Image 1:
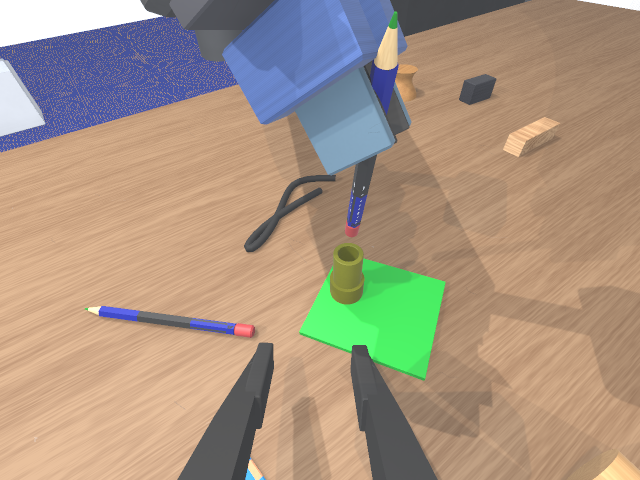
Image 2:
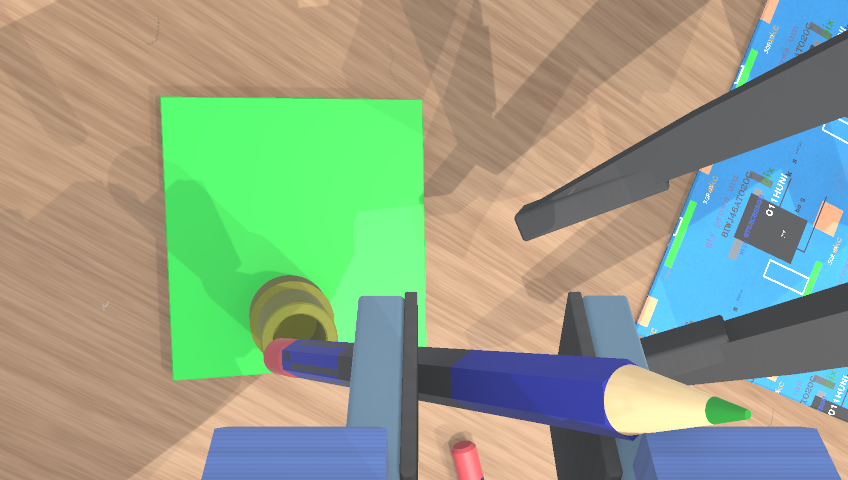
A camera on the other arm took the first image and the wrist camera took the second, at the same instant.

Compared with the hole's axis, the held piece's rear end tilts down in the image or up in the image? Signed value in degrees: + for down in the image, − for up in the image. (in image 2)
-9

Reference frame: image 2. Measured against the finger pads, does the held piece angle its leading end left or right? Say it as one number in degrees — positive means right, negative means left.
-29

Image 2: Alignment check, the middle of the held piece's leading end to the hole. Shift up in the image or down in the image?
Up

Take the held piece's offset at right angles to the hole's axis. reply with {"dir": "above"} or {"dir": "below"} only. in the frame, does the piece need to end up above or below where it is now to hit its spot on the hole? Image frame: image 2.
{"dir": "above"}

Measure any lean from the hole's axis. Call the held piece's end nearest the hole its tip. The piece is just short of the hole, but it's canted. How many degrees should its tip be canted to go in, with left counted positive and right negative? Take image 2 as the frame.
-16°

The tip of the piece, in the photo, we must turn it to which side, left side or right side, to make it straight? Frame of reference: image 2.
right
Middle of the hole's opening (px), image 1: (348, 253)
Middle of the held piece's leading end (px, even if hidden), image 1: (351, 232)
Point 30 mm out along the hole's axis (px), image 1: (350, 213)
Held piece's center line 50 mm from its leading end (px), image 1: (362, 176)
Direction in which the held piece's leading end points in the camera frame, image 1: [0.00, 0.40, 0.92]
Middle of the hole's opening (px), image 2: (299, 340)
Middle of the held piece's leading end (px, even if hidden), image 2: (279, 356)
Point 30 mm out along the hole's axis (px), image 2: (312, 372)
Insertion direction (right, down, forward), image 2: [-0.24, -0.08, 0.97]
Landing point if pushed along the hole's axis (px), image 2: (276, 344)
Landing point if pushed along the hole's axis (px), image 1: (350, 246)

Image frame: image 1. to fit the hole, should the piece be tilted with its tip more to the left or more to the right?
right
